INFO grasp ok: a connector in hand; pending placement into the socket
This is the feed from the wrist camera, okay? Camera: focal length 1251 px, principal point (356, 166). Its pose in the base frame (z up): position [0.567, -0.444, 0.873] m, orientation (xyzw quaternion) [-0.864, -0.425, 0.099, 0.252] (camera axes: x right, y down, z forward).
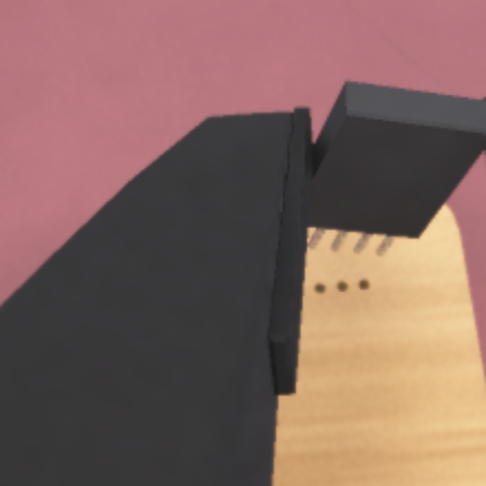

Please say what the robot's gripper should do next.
Swing the connector's upper end 14° to the left, pivoting on its tip. Roll it 5° anticlockwise, as seen from its upper end. Shift the connector 1.4 mm to the left and 0.5 mm away from the viewer. Then slide it straight in.

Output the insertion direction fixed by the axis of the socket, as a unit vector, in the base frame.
[0.00, 0.00, -1.00]

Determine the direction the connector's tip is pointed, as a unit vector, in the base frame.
[-0.17, -0.17, -0.97]

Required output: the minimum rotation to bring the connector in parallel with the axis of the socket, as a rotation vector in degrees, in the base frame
[10, -10, 0]

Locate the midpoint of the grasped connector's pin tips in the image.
(334, 247)

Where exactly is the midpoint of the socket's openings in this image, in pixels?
(320, 287)

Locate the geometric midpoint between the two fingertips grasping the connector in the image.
(397, 125)

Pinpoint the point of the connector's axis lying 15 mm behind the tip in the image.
(375, 182)

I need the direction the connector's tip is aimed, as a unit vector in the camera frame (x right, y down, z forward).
[-0.28, 0.48, 0.83]

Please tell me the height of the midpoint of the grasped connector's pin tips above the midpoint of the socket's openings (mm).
11.0

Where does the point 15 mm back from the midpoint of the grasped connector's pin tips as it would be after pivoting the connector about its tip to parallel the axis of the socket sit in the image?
(339, 175)

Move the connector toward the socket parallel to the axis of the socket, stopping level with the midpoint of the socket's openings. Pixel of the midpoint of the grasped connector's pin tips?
(332, 292)
